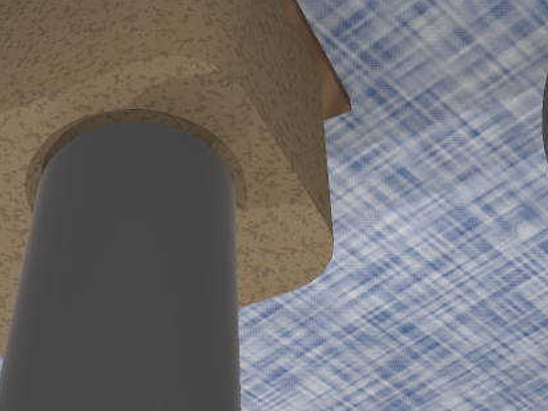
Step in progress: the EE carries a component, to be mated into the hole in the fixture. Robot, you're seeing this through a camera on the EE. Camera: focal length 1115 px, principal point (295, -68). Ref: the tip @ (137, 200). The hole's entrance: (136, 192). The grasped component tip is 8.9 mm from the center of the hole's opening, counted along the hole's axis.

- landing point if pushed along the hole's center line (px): (142, 154)
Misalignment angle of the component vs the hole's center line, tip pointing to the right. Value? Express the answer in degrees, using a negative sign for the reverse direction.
-1
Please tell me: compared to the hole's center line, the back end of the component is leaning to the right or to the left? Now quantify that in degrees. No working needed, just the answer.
1° right
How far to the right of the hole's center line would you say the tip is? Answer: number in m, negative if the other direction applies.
0.000
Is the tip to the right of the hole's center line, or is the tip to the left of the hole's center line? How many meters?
0.000 m
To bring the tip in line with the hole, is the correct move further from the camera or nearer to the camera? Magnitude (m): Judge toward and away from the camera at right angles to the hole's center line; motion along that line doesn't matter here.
0.008 m further
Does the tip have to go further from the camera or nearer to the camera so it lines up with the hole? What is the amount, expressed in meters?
0.008 m further
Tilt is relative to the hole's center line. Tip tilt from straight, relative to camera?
5° away from the camera.
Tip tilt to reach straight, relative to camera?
5° toward the camera.
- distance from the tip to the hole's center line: 0.008 m
